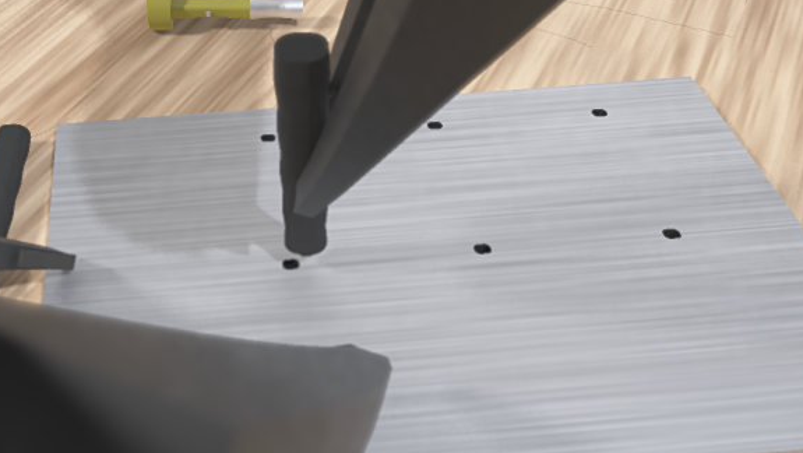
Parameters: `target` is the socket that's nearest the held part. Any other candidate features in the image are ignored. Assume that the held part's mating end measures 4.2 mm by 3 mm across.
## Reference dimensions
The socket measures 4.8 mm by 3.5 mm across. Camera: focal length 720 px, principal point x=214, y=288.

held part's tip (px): x=305, y=252
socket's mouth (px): x=290, y=264
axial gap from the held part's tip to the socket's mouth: 0.0046 m
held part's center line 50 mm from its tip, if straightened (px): x=322, y=108
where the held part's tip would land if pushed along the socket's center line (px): x=304, y=262
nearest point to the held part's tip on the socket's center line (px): x=291, y=254

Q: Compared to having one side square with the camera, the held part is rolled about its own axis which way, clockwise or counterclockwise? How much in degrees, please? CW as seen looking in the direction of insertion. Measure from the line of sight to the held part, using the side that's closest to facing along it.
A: Unclear from this view: probably between 14° clockwise and 14° counterclockwise. I'd look again from closer, or from another side.

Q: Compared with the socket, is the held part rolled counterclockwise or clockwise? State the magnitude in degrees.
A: Unclear from this view: probably between 26° clockwise and 2° counterclockwise. I'd look again from closer, or from another side.

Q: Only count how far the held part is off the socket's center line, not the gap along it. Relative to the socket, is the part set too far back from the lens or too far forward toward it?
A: Too far back from the lens, 1.1 mm.

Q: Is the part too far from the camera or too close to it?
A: Too far from the camera, by 1.1 mm.

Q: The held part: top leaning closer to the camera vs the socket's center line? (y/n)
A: yes

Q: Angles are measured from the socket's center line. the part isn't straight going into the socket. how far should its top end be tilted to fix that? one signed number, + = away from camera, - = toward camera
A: +5°

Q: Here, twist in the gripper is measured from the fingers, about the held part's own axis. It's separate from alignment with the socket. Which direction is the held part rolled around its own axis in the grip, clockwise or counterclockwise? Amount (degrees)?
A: Unclear from this view: somewhere between 6° clockwise and 23° counterclockwise. A closer look or another angle would help.

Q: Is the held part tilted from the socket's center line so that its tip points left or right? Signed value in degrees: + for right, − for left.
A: +5

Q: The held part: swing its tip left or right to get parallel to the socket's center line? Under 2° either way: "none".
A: left

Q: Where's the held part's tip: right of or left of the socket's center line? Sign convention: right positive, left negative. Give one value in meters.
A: +0.0038

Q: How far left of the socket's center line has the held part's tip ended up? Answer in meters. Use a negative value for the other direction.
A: -0.0038
